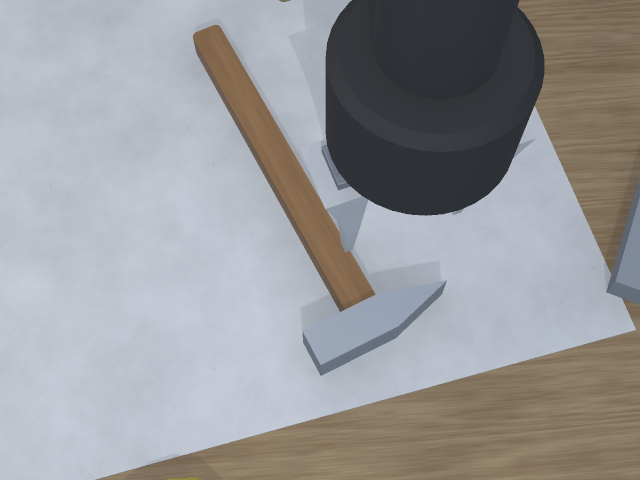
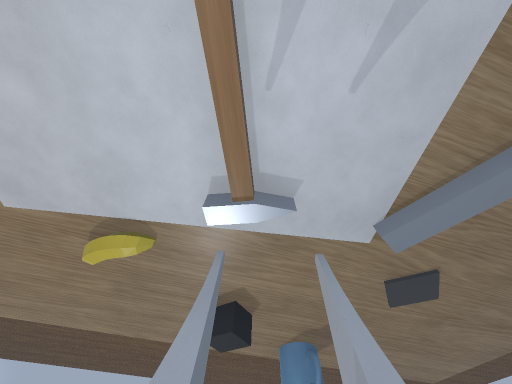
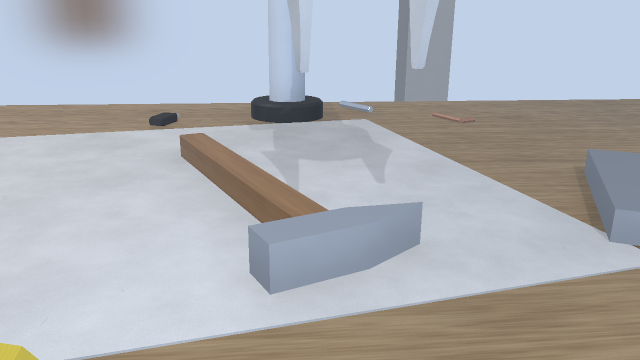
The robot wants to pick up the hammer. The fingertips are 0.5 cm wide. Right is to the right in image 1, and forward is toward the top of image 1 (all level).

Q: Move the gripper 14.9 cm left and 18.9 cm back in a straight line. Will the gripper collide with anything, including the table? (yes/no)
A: no
